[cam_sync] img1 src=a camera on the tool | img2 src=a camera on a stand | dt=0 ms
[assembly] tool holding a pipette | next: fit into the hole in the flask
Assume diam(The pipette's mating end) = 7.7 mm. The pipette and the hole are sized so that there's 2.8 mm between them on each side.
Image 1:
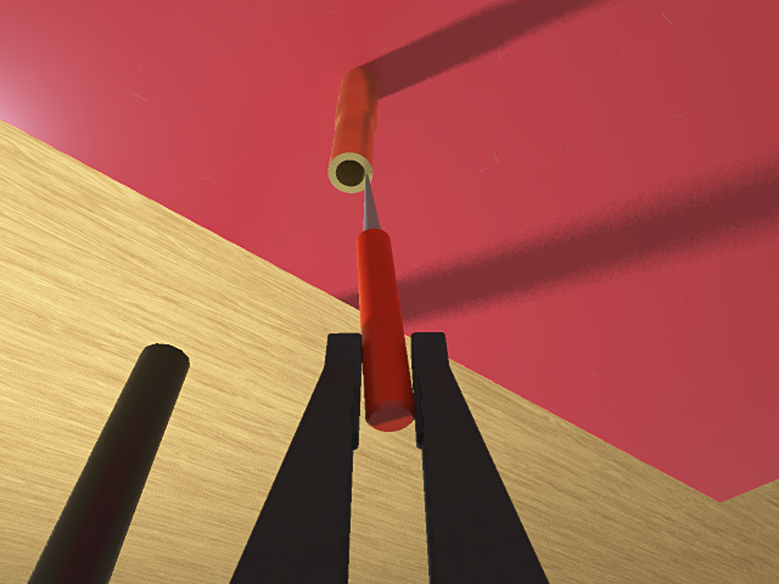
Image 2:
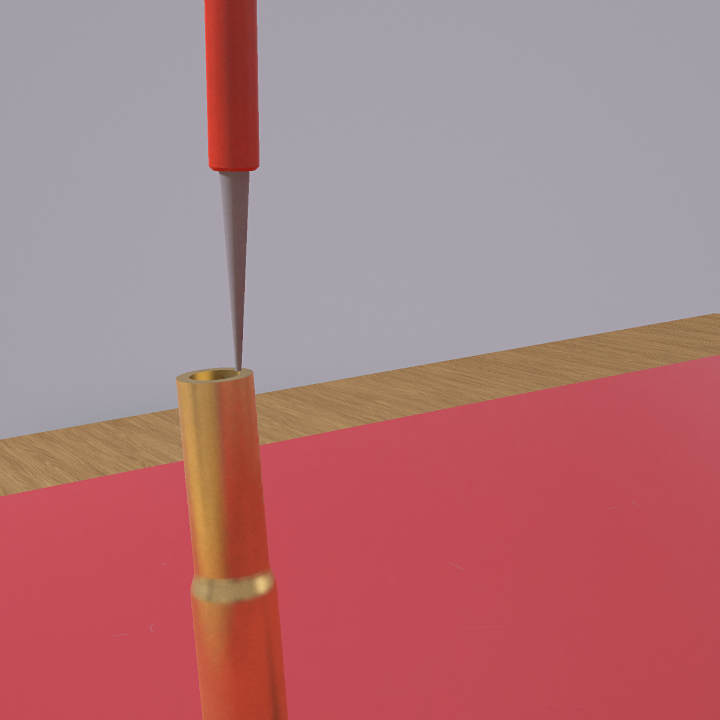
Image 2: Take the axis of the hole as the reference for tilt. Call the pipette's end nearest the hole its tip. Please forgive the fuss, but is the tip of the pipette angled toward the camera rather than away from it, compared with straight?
No
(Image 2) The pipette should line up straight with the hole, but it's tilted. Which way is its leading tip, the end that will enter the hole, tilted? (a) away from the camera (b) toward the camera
a
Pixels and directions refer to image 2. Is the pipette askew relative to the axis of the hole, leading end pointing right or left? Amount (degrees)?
Left, 3.6°
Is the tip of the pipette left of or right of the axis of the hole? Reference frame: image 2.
Right
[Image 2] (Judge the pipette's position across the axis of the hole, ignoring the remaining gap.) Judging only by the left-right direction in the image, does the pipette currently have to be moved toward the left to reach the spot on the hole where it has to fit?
Yes
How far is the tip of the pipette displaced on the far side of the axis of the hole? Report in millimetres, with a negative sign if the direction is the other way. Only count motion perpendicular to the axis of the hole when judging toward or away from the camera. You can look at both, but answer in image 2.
-4.1
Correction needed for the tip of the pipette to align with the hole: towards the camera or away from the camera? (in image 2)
Away
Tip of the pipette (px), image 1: (366, 175)
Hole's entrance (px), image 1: (350, 173)
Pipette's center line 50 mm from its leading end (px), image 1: (373, 239)
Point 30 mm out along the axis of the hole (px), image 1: (346, 208)
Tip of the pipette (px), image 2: (238, 370)
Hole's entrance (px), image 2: (214, 375)
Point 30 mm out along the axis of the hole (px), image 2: (204, 260)
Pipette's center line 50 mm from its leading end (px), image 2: (234, 175)
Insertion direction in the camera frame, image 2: [0.07, 0.98, 0.20]
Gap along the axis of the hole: 1.4 mm
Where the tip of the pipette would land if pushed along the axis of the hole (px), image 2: (238, 376)
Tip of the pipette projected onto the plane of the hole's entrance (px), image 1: (366, 174)
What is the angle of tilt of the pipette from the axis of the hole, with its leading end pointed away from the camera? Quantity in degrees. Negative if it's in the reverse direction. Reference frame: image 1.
0.6
